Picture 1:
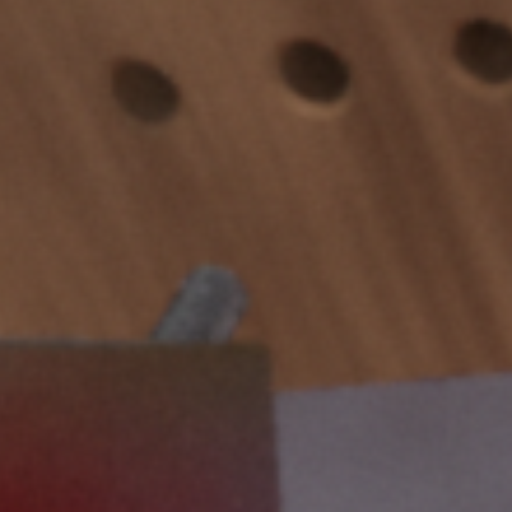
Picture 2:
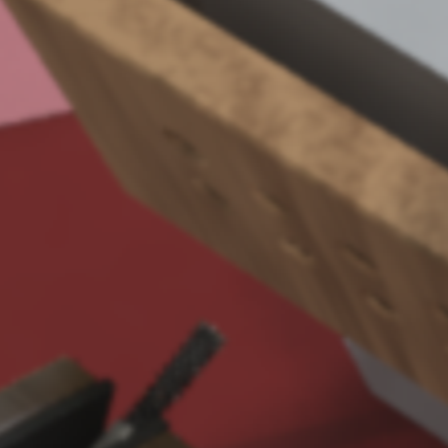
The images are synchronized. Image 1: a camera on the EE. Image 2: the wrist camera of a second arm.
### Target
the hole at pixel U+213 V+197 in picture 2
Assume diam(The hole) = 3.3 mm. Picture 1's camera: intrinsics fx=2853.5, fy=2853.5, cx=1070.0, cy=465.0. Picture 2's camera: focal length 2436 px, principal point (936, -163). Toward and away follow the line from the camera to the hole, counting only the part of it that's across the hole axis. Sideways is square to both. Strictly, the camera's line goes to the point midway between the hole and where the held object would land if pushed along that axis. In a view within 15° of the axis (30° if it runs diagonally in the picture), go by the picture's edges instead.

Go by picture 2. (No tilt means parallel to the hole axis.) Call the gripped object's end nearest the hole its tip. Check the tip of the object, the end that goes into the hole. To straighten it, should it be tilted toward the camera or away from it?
Away from it

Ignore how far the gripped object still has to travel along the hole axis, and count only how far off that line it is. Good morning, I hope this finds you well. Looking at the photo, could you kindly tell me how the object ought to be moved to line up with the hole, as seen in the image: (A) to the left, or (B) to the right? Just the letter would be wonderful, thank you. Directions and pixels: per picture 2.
A

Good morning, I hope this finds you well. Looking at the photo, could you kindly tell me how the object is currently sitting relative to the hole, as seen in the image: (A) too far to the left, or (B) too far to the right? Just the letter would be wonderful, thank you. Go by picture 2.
B

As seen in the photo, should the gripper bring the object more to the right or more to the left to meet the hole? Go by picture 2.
It should bring it more to the left.

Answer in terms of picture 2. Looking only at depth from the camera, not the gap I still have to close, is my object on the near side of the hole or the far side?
It's on the far side.

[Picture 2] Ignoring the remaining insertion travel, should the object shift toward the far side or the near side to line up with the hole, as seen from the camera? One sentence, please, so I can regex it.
It should shift toward the near side.
